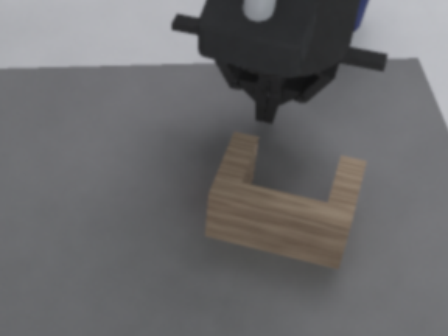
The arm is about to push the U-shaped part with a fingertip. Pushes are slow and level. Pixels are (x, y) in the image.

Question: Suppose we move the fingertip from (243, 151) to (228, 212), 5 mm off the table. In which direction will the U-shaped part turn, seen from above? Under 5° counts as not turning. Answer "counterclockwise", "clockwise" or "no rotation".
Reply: counterclockwise

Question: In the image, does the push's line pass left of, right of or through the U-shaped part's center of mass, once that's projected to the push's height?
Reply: Left of it

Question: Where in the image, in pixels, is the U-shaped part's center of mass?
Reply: (282, 206)

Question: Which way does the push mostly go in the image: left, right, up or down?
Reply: down
